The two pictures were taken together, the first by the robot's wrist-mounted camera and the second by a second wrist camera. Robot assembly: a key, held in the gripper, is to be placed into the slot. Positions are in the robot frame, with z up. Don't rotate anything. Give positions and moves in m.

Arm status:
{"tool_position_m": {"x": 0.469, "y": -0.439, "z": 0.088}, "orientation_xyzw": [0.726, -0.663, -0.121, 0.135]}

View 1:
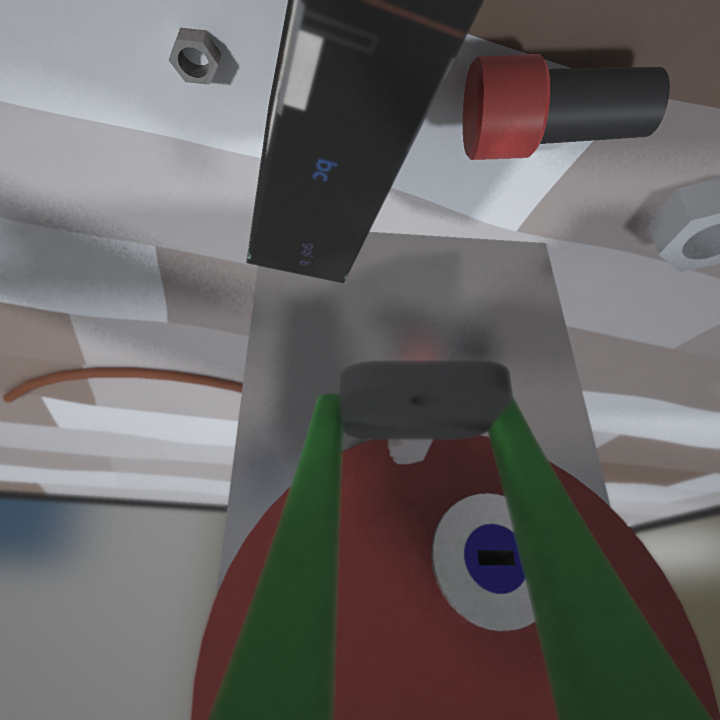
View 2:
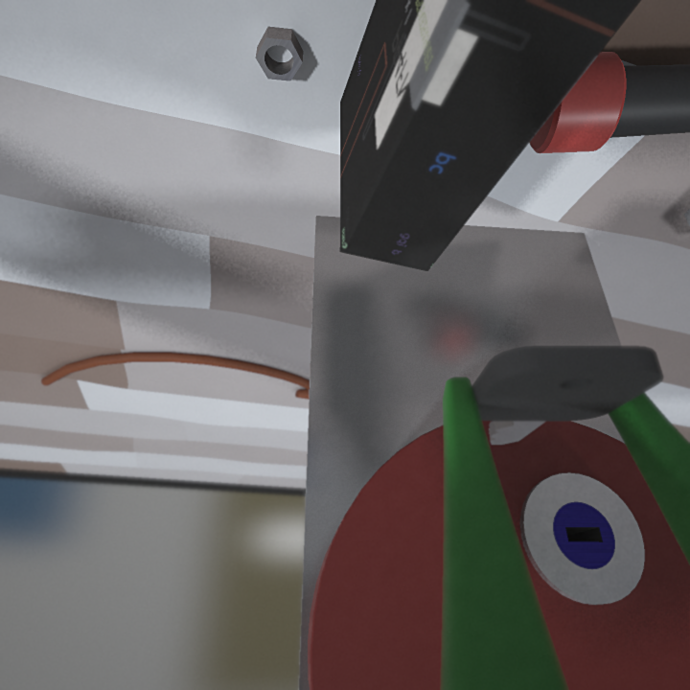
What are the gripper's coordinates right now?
{"x": 0.469, "y": -0.439, "z": 0.088}
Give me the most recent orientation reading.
[0.726, -0.663, -0.121, 0.135]
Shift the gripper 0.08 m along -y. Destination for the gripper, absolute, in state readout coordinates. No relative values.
{"x": 0.469, "y": -0.519, "z": 0.088}
